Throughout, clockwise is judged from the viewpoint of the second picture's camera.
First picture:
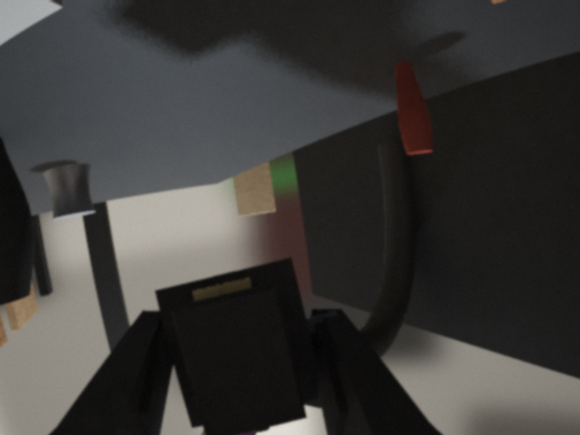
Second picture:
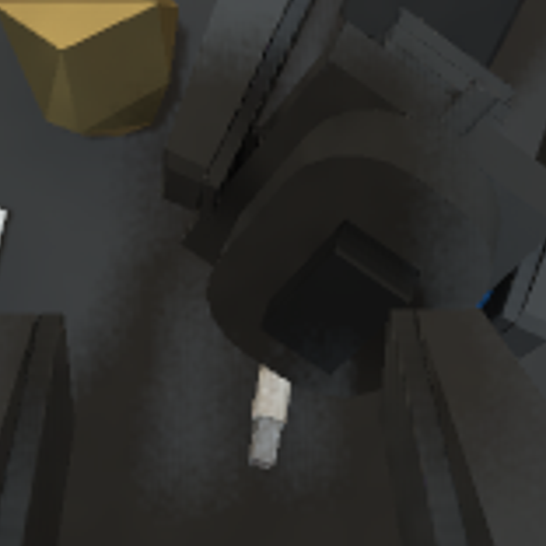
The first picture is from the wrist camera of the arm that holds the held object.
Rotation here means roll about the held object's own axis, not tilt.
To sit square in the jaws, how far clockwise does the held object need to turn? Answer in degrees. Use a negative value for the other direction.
-13
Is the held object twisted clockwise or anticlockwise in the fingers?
Clockwise
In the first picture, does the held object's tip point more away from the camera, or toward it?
Away
